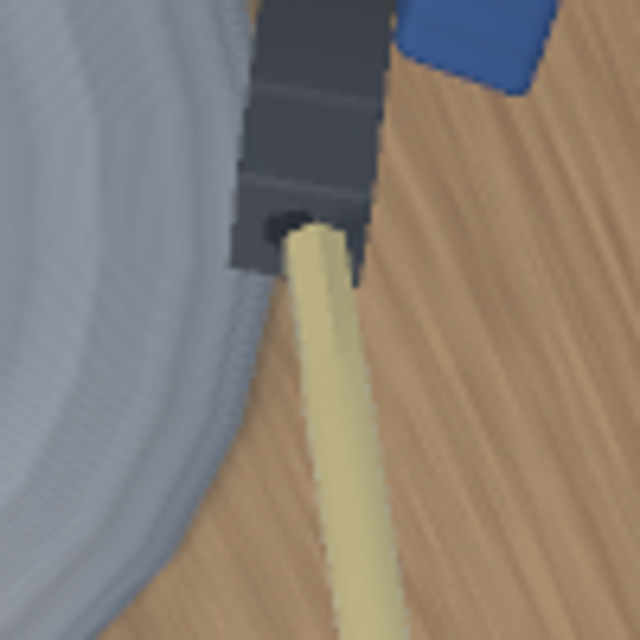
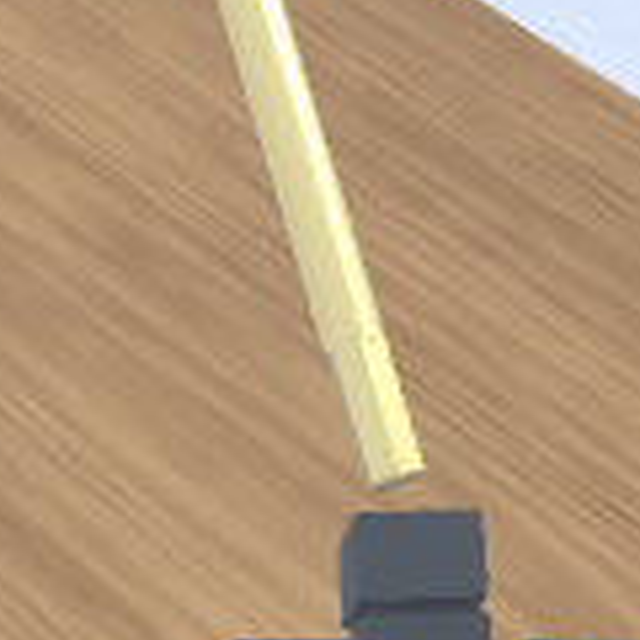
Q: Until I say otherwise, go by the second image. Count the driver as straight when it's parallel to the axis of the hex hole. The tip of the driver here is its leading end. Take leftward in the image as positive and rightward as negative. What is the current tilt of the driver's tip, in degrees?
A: -13°
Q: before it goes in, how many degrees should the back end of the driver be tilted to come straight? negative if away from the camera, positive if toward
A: -5°
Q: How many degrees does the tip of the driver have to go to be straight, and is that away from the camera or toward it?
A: 5°, toward the camera
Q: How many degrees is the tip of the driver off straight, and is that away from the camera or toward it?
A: 5°, away from the camera
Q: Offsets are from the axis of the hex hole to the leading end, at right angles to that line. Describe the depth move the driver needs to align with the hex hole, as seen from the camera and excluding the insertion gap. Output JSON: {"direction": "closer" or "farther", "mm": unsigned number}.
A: {"direction": "farther", "mm": 3}
